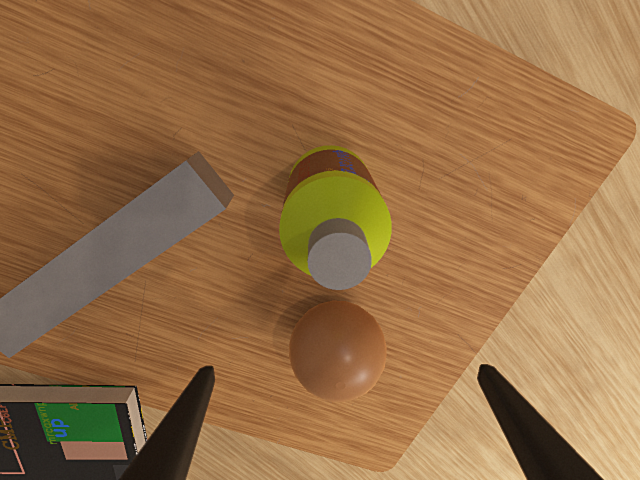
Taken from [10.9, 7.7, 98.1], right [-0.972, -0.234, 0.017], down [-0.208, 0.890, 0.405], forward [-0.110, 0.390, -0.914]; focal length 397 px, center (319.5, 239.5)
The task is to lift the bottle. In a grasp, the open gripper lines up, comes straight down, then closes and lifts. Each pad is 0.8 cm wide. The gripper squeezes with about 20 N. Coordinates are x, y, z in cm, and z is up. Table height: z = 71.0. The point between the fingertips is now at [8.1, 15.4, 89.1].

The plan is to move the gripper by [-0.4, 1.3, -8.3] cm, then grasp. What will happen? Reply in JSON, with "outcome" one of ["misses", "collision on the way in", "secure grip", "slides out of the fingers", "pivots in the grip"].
{"outcome": "slides out of the fingers"}
